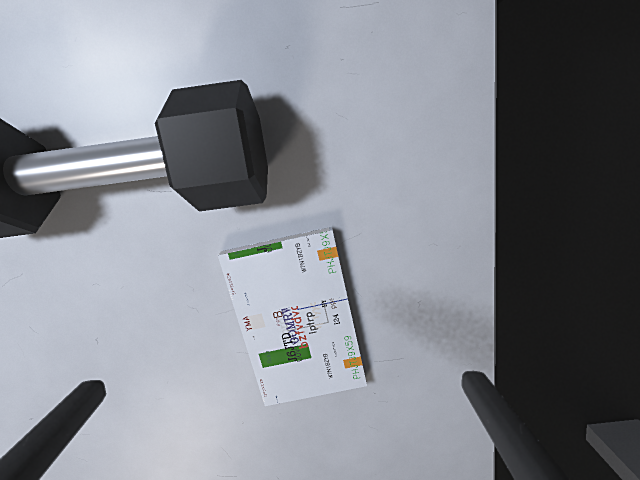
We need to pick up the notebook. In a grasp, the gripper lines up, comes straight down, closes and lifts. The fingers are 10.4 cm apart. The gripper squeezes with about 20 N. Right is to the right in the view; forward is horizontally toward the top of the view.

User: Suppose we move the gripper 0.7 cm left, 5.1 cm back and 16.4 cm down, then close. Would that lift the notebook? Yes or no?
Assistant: Yes

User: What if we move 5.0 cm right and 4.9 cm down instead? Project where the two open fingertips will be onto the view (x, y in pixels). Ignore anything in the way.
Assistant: [289, 312] and [535, 306]

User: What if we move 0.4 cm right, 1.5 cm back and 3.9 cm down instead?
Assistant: [176, 357] and [431, 351]

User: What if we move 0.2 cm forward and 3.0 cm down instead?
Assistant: [149, 330] and [431, 323]

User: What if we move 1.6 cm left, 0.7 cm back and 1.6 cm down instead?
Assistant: [88, 376] and [395, 368]
